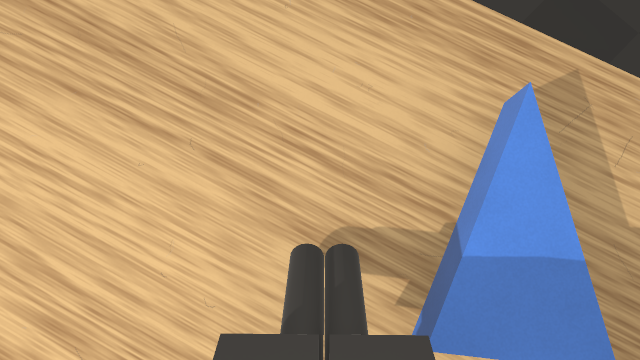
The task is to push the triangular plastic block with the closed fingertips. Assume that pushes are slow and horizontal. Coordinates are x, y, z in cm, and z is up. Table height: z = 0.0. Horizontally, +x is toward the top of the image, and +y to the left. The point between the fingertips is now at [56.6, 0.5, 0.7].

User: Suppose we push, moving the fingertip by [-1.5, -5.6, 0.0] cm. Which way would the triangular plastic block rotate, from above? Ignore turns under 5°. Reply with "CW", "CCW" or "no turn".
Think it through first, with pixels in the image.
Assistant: The push goes from [324, 258] to [510, 309].
In the image, it goes mostly right.
The center of mass is at [510, 261]. Projected to the push's height, it's at [506, 260].
The push's line passes below the center of mass.
Pushing right, below the center of mass, turns it counterclockwise.
Answer: CCW

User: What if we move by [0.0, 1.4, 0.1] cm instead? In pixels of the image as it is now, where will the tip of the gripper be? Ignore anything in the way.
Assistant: [277, 258]
